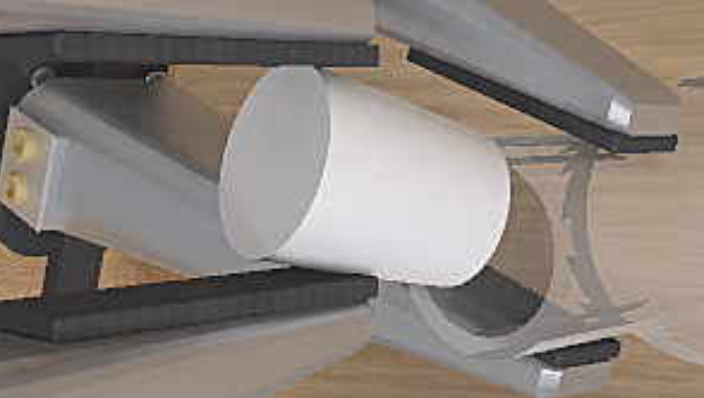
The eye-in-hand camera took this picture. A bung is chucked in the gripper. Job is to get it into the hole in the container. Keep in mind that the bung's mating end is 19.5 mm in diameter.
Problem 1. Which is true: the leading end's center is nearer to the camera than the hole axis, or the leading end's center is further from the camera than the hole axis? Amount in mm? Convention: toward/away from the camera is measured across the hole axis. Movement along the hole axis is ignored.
0.9 mm nearer

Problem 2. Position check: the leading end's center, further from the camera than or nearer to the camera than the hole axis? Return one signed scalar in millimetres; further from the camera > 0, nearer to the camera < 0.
-0.9

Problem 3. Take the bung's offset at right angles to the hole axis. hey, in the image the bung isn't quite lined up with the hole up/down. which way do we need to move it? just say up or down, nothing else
down

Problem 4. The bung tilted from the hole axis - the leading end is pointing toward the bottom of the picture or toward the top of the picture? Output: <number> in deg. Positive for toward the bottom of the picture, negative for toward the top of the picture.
16

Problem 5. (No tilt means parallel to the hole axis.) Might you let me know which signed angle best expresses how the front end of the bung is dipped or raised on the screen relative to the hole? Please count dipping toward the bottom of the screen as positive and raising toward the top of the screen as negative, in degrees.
+16°

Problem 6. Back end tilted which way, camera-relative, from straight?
Away from the camera.

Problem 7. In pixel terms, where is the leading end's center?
(457, 208)

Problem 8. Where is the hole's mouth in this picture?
(482, 247)

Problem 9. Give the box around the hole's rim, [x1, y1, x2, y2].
[416, 158, 554, 337]

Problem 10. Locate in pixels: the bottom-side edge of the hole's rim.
(492, 337)

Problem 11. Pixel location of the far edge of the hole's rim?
(417, 253)

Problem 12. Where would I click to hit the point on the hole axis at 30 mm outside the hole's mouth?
(286, 271)

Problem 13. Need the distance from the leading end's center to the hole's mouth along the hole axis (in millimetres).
4.7

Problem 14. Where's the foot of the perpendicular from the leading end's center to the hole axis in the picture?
(455, 251)

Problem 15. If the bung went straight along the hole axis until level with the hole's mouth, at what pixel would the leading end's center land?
(484, 206)
